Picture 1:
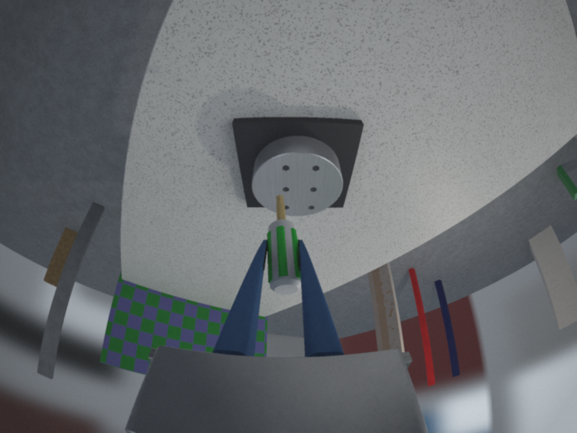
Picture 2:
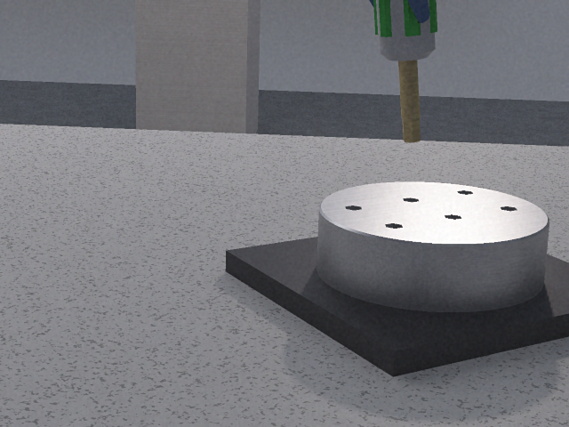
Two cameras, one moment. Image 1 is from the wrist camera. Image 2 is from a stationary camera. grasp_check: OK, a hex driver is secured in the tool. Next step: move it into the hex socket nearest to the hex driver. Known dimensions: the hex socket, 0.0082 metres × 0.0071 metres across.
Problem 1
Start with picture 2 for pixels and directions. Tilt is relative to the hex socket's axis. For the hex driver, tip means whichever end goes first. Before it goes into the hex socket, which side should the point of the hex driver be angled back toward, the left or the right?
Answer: It should be angled back toward the left.
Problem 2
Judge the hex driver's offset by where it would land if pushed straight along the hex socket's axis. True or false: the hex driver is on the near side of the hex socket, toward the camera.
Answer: True
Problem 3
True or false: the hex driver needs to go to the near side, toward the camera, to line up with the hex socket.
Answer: False
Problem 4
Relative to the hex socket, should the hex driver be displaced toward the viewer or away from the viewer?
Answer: Away from the viewer
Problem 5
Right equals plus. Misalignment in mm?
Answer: 5.5 mm
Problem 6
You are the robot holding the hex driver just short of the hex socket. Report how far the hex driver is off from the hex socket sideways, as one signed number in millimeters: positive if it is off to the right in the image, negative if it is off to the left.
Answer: +5.5 mm
